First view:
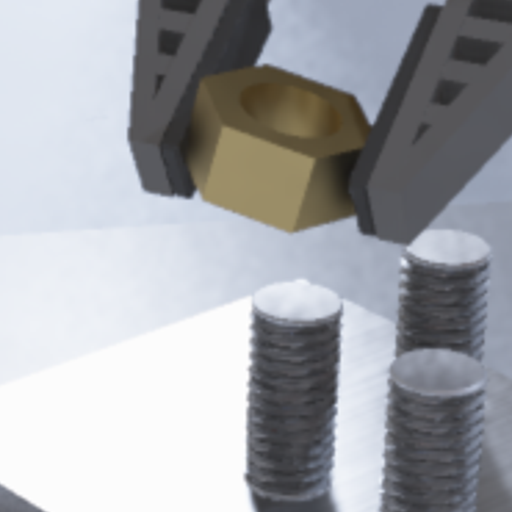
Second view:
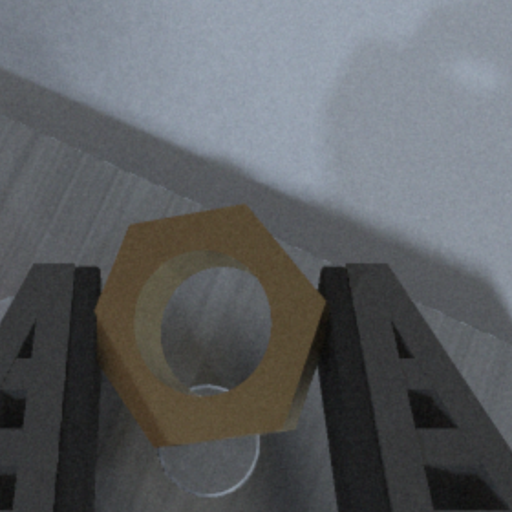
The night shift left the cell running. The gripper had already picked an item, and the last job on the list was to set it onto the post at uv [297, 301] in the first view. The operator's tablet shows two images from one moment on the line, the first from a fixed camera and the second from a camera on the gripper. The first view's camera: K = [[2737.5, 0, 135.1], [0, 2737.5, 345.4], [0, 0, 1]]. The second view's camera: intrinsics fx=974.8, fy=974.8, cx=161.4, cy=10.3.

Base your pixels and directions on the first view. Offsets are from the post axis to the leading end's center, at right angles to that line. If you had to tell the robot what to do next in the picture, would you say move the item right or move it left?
I'd say move it right.

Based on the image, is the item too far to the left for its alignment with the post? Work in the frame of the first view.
Yes

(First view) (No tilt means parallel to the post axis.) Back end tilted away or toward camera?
toward

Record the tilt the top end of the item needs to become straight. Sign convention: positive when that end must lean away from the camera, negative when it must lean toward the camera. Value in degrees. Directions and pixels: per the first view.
6°

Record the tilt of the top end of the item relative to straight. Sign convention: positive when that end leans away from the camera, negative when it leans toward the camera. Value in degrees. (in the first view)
-6°

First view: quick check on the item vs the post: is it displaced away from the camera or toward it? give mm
toward the camera, 9.2 mm

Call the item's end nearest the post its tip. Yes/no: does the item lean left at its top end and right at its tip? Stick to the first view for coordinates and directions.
no

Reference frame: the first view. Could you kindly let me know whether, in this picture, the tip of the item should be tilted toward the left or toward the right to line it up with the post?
The tip should be tilted toward the right.
